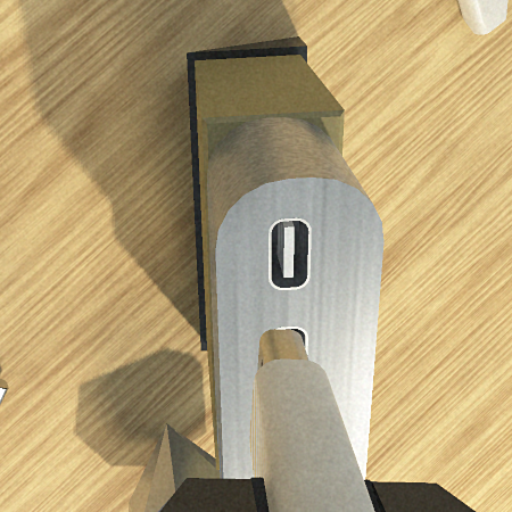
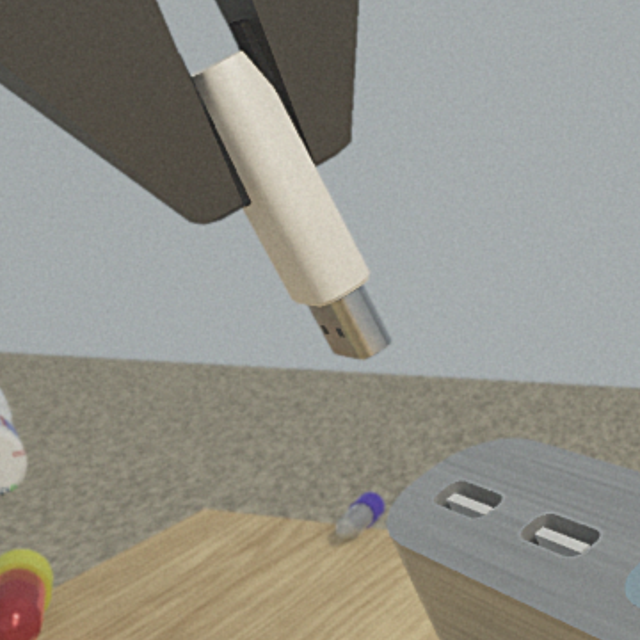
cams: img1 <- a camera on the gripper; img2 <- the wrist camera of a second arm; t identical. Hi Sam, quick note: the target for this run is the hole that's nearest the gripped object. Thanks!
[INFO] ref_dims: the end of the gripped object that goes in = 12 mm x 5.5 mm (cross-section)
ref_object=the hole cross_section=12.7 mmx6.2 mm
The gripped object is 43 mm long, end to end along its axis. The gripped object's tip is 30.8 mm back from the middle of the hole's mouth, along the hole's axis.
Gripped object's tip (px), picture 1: [278, 369]
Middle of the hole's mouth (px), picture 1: [289, 254]
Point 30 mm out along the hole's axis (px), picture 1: [323, 358]
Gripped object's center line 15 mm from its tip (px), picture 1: [293, 437]
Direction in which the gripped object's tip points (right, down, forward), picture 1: [0.02, -0.33, 0.94]
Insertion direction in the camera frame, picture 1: [0.00, -0.43, 0.90]
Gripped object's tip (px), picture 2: [362, 348]
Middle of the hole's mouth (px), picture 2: [467, 499]
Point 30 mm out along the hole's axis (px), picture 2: [393, 330]
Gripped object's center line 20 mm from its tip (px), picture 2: [295, 222]
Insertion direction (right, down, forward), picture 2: [0.37, 0.84, 0.38]
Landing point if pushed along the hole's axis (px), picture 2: [441, 523]
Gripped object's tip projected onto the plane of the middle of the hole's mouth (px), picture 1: [254, 261]

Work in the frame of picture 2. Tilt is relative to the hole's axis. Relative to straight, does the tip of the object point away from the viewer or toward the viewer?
toward

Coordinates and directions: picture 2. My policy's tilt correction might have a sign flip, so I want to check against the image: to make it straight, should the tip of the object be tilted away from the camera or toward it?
The tip should be tilted away from the camera.

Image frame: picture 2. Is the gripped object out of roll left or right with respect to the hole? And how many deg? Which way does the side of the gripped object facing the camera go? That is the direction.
5 deg left

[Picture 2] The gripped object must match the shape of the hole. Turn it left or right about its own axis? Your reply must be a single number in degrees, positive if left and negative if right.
-5

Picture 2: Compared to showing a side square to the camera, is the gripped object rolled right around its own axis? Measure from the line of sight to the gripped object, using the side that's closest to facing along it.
Yes

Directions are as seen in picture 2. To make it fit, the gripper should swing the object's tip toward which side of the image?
Left

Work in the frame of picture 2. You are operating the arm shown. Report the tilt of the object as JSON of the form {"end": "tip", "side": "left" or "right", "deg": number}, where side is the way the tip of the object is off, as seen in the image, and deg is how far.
{"end": "tip", "side": "right", "deg": 4}

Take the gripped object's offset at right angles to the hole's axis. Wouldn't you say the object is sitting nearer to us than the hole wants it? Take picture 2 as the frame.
Yes

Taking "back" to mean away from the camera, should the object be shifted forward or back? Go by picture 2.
back
